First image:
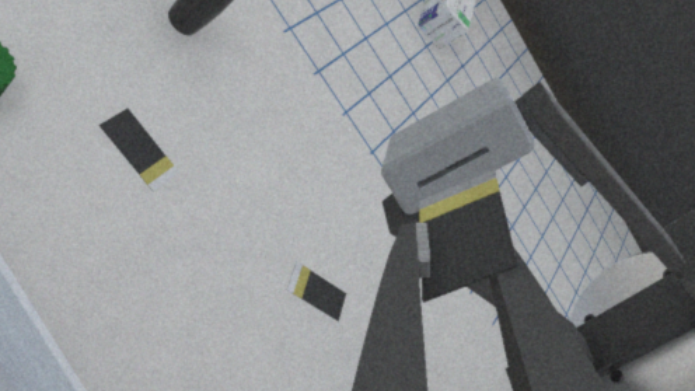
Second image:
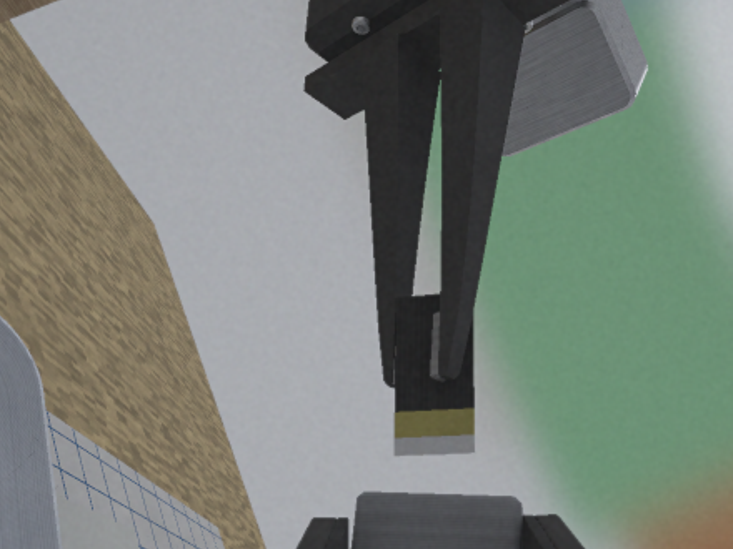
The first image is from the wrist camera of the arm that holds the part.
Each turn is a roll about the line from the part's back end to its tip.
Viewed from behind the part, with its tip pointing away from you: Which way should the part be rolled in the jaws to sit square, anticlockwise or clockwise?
clockwise

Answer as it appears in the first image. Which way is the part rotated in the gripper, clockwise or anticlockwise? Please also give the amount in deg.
26.4° anticlockwise

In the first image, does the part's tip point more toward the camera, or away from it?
away

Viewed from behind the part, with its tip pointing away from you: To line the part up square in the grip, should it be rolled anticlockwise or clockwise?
clockwise
